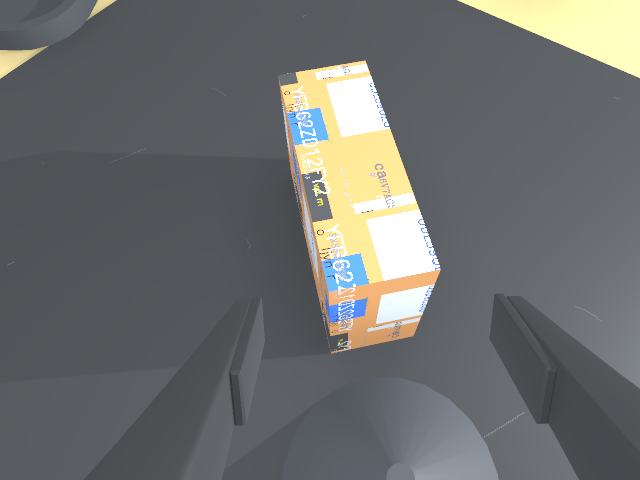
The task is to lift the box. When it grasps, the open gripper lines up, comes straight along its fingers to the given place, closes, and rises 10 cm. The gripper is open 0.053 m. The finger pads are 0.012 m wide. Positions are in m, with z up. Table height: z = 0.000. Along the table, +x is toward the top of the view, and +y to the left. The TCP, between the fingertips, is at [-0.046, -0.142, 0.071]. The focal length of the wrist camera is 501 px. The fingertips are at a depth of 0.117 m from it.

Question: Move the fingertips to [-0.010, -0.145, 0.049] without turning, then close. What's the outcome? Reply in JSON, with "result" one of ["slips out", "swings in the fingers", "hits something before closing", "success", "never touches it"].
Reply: {"result": "success"}
